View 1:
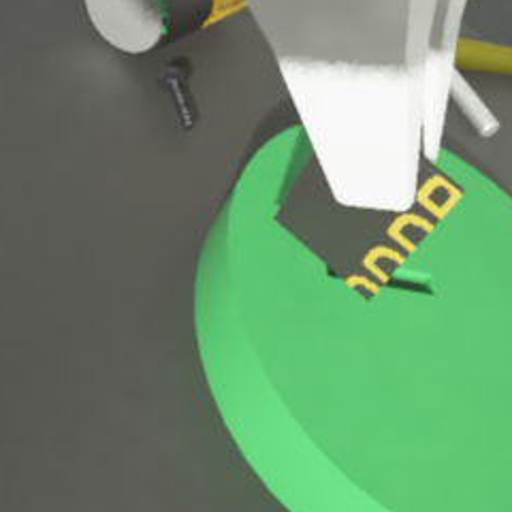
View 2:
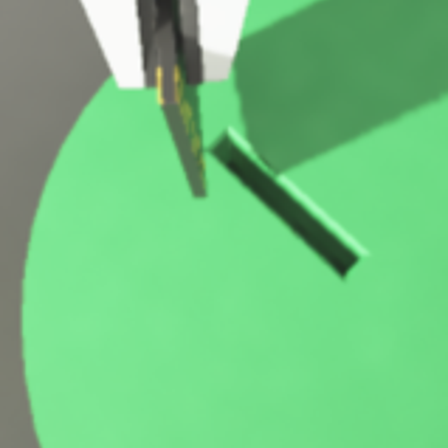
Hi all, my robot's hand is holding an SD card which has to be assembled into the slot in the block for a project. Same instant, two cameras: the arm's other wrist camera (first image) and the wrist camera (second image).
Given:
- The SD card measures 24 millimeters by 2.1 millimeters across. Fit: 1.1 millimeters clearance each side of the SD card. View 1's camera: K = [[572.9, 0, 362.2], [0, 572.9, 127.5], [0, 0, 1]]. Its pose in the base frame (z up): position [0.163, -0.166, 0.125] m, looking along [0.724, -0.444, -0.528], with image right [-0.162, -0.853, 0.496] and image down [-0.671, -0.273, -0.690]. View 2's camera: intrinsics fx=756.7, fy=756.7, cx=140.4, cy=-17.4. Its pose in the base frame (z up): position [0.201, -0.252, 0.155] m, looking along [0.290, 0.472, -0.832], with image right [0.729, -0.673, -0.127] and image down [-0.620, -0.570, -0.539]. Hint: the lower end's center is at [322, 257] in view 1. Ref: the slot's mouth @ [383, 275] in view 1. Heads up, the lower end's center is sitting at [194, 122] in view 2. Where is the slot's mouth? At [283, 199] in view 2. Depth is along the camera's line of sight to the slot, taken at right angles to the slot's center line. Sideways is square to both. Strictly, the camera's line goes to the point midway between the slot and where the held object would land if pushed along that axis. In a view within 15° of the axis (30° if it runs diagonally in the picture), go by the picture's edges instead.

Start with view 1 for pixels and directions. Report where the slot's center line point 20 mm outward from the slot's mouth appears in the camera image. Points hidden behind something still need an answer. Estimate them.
[436, 217]
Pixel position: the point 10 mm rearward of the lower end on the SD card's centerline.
[345, 226]
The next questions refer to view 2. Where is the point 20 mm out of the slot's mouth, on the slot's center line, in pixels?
[287, 151]
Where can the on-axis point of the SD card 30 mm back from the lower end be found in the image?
[166, 21]
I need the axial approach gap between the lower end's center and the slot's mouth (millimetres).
3.9 mm
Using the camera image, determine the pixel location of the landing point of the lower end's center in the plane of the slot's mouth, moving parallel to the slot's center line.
[196, 131]
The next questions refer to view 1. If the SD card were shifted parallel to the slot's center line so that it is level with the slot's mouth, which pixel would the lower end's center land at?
[313, 268]
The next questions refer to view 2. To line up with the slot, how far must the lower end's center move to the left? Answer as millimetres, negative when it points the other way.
-12.5
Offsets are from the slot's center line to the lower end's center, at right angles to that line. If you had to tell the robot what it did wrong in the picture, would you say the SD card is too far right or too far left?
I'd say it's too far left.
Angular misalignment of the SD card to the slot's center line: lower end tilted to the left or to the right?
right
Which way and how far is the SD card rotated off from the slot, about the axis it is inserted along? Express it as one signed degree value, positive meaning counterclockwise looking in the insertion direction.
-41°
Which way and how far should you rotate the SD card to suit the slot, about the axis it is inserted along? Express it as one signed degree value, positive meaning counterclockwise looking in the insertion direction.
+41°
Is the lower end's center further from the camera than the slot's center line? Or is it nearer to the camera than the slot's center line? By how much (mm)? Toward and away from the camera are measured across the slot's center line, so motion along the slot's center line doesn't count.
further, 11.1 mm
